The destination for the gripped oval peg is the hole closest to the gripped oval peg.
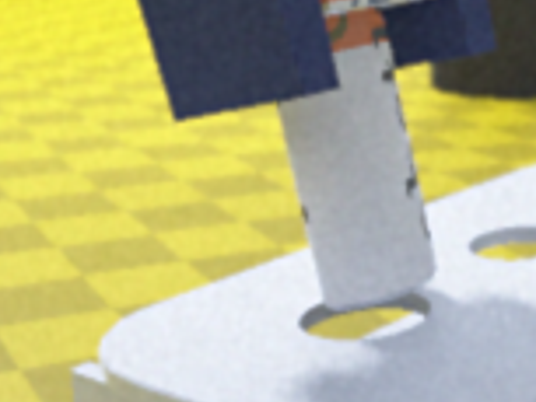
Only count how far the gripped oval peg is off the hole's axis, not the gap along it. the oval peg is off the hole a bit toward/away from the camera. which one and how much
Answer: away, 3.9 mm
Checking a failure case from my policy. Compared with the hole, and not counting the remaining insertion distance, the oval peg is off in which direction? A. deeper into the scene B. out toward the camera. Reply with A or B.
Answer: A
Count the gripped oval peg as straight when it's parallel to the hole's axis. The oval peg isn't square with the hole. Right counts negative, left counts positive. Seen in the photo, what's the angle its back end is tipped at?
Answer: 13°
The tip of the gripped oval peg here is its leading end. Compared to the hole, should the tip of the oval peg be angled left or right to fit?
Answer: Left.
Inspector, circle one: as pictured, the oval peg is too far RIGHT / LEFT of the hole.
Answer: Right
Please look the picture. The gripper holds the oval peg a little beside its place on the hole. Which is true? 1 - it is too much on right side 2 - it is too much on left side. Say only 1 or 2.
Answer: 1
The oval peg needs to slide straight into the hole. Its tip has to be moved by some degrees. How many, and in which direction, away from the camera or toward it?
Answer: 8 degrees, away from the camera.
